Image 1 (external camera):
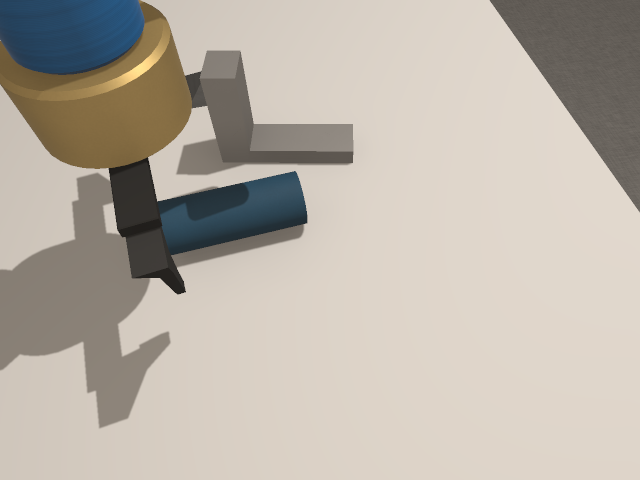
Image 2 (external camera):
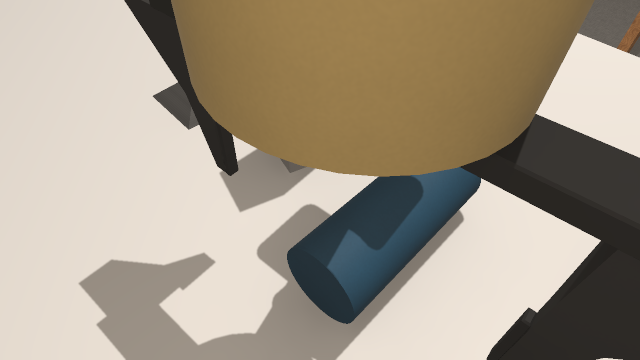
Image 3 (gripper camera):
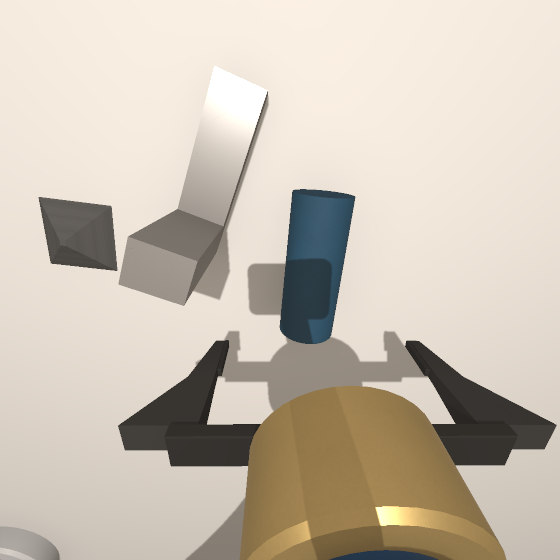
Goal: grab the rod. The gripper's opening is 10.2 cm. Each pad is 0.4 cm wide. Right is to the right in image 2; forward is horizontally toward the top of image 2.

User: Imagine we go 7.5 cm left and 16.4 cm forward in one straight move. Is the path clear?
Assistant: No.
